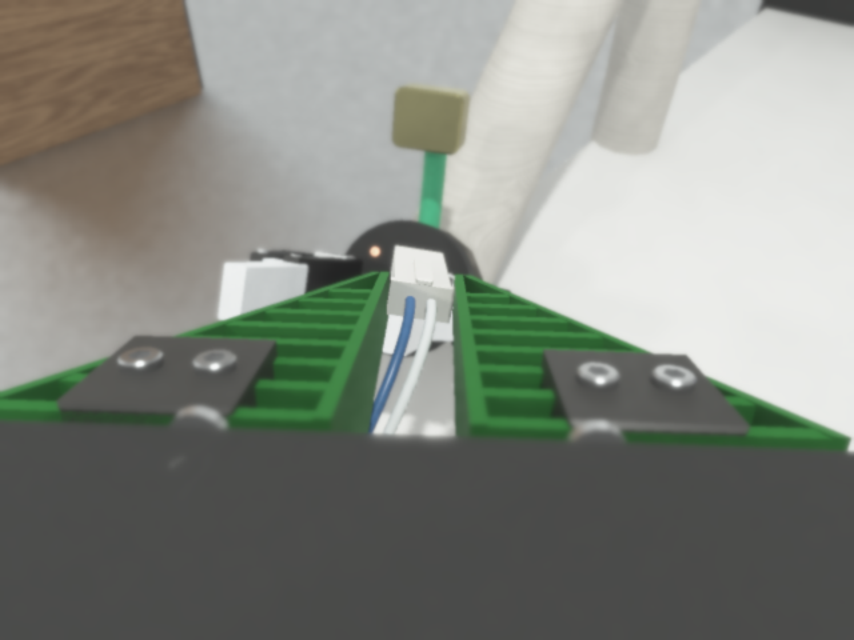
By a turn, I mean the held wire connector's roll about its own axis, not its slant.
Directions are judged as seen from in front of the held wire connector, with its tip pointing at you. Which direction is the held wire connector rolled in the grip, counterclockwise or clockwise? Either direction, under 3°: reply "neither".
Counterclockwise
